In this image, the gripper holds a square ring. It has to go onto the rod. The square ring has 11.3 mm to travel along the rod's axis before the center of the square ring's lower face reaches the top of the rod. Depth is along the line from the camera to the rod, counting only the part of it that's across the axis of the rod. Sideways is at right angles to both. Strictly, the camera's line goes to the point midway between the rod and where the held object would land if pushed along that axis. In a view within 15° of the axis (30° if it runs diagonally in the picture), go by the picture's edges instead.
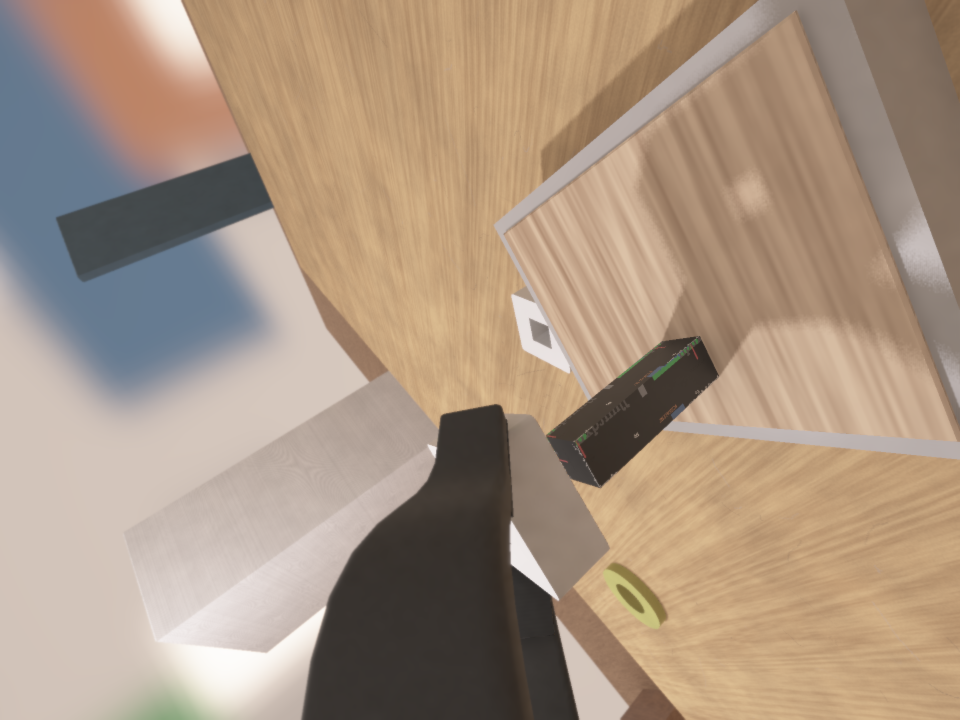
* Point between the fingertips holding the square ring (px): (501, 491)
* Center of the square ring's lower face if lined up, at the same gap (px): (546, 482)

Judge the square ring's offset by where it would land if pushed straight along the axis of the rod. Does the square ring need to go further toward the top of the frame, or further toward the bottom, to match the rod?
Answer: Further toward the bottom

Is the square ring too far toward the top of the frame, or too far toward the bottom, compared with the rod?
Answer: Too far toward the top

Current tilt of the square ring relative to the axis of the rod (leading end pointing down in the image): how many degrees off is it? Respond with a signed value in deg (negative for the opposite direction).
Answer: 0
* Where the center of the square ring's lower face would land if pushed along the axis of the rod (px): (557, 451)
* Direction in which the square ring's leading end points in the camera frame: [0.78, -0.51, 0.37]

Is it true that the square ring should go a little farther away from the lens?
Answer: No

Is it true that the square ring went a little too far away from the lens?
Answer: Yes

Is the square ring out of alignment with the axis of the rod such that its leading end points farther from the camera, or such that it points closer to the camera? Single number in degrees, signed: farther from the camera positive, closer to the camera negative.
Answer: 0

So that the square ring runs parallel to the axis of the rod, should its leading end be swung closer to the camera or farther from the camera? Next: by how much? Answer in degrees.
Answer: 0°
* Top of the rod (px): (570, 461)
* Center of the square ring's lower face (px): (533, 471)

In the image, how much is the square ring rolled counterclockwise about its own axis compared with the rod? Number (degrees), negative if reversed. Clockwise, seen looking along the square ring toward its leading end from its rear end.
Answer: 2

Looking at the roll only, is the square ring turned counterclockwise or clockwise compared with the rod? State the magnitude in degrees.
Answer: Counterclockwise, 2°

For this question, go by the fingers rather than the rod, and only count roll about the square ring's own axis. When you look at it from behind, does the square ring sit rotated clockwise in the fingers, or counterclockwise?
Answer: counterclockwise

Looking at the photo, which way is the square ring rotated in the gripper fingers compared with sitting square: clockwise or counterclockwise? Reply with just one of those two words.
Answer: counterclockwise
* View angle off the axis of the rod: 66°
